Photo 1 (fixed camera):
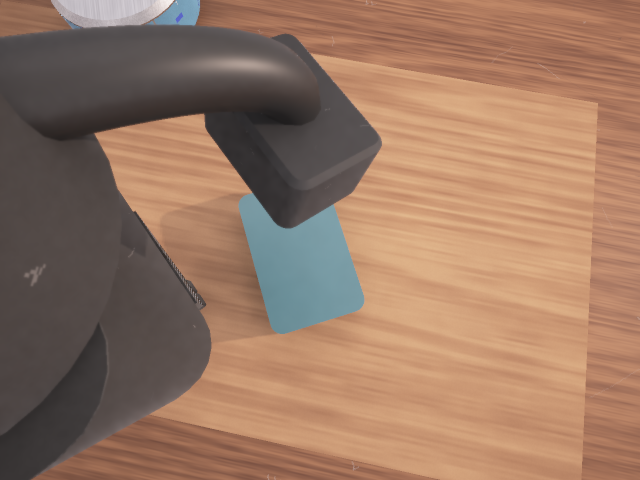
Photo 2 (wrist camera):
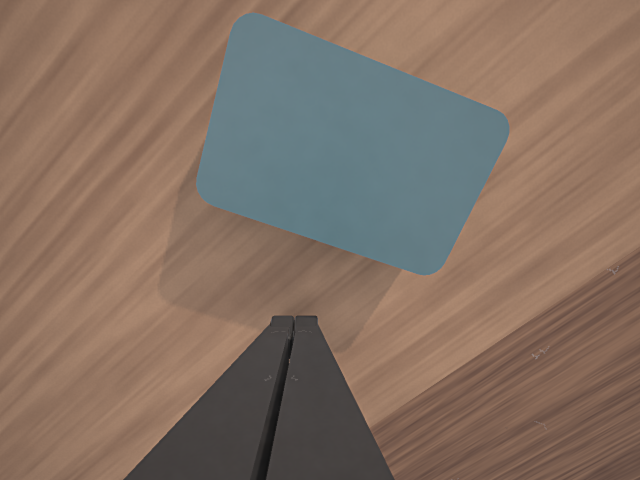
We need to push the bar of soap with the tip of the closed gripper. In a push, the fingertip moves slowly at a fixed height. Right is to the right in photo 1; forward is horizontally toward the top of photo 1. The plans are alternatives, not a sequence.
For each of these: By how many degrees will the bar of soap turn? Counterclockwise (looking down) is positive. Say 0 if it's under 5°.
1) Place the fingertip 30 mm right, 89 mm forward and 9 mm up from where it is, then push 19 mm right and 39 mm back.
0
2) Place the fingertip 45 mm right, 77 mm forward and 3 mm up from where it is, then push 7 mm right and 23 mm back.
0
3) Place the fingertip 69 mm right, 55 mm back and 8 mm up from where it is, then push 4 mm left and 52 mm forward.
0
